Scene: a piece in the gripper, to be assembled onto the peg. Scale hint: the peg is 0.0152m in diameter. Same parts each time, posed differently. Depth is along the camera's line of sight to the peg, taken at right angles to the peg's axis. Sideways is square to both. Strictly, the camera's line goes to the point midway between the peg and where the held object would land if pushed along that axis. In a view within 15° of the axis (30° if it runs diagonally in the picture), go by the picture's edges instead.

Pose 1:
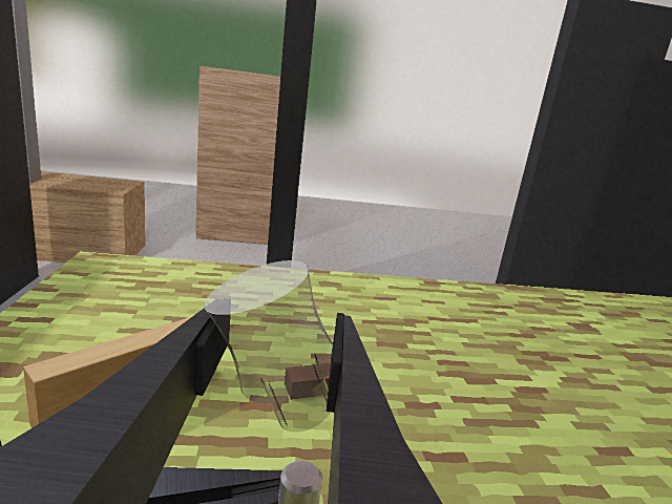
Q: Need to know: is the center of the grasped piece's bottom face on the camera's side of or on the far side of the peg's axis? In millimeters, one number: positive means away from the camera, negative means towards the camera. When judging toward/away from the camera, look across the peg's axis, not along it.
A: -0.8

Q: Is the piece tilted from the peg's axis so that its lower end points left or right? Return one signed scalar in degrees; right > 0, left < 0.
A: 23
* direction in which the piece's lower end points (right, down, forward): [0.28, 0.90, 0.34]

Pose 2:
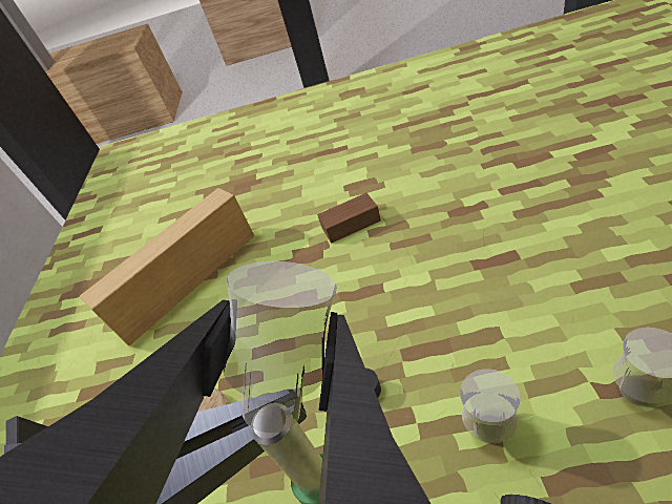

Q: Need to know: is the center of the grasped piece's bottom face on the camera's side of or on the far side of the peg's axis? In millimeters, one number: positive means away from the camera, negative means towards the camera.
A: -2.0

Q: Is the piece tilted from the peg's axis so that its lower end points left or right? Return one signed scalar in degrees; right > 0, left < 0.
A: -31
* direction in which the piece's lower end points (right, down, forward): [-0.12, 0.93, 0.34]

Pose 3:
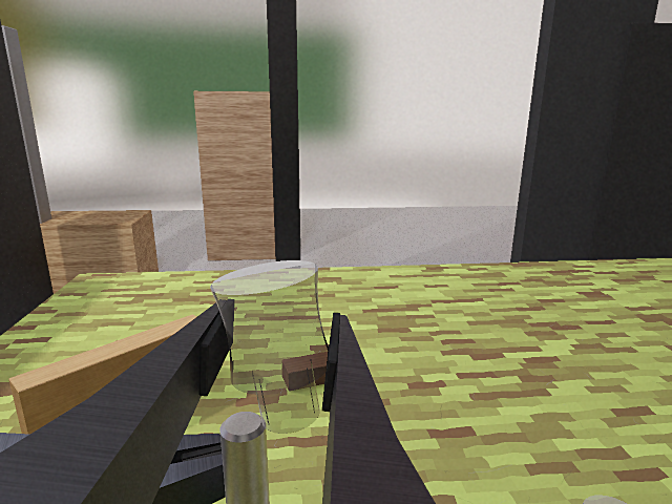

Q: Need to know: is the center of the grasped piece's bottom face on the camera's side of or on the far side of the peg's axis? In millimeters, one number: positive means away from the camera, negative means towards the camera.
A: -2.9

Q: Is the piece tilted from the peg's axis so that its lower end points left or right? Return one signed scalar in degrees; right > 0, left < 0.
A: 8
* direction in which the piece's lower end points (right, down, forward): [0.14, 0.96, 0.23]
